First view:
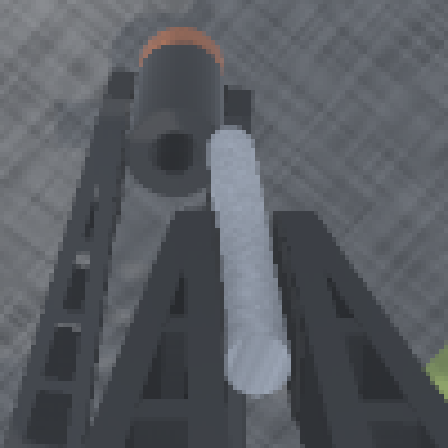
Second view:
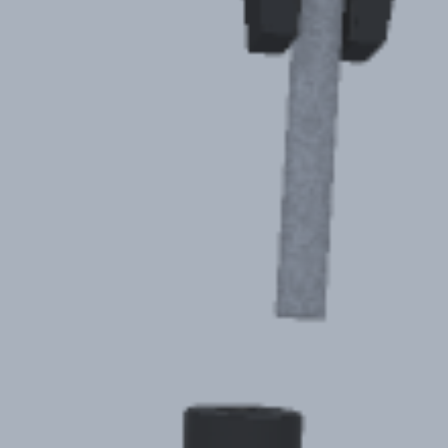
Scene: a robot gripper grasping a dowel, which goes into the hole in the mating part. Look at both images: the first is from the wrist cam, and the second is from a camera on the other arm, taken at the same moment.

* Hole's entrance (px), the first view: (174, 154)
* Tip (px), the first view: (230, 148)
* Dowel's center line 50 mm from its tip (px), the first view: (253, 326)
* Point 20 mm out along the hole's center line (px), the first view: (169, 220)
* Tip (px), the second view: (299, 317)
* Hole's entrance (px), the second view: (243, 410)
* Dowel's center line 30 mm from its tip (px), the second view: (314, 71)
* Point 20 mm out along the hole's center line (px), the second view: (251, 238)
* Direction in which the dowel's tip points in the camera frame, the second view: [-0.06, 1.00, 0.01]
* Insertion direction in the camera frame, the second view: [-0.04, 0.99, 0.10]
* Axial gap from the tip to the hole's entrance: 11 mm
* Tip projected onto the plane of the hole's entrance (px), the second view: (295, 406)
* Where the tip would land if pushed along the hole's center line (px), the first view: (230, 115)
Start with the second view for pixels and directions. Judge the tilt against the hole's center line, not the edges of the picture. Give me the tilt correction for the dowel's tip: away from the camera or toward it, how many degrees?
Away from the camera, 5°
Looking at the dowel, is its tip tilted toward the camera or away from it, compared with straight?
toward
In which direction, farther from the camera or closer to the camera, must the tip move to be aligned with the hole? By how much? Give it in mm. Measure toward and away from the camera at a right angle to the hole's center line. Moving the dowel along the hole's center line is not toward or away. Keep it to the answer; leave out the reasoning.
Closer, 8 mm
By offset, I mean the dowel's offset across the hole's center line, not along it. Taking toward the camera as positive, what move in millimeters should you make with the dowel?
8 mm
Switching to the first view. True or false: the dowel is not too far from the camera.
True
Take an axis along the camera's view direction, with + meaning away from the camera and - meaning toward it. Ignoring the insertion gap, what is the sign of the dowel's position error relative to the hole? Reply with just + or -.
-
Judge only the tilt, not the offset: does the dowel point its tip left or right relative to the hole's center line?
Left
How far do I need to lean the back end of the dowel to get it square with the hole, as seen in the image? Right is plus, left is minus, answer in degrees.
-2°
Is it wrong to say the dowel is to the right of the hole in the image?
No
